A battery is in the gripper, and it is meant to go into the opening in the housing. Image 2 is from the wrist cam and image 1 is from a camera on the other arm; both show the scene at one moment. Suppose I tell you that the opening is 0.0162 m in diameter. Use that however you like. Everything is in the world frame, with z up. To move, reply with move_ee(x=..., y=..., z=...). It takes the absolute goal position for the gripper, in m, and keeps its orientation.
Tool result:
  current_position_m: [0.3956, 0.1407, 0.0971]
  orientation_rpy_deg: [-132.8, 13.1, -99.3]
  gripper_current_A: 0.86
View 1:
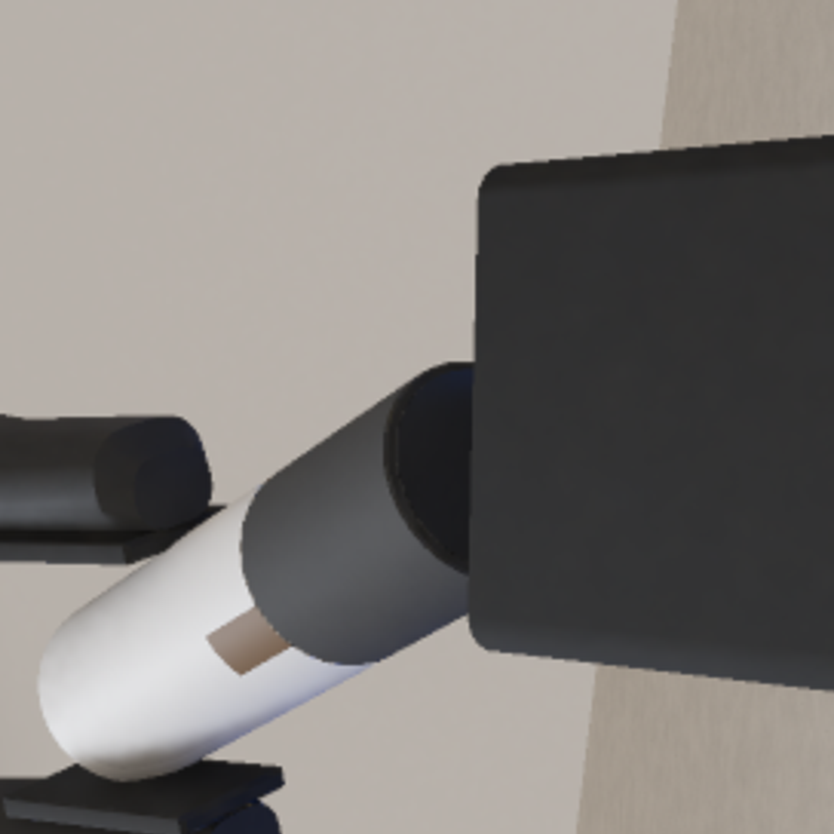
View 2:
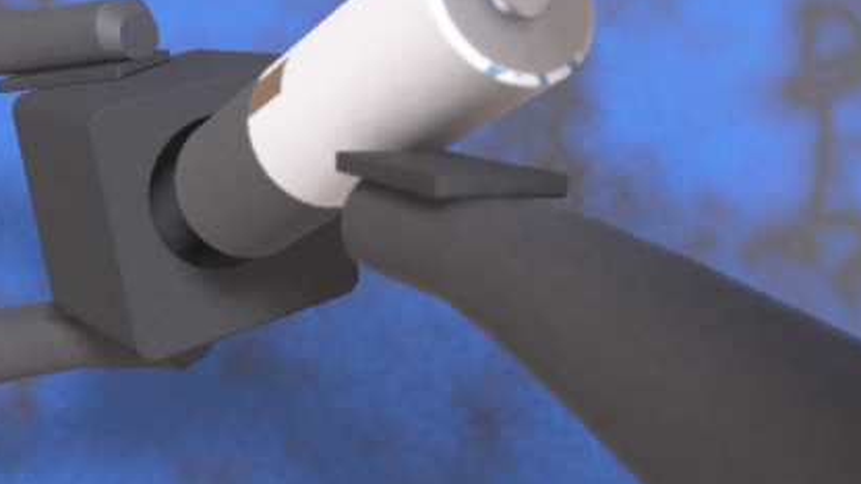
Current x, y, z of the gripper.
[0.3956, 0.1407, 0.0971]
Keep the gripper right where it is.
move_ee(x=0.3956, y=0.1407, z=0.0971)
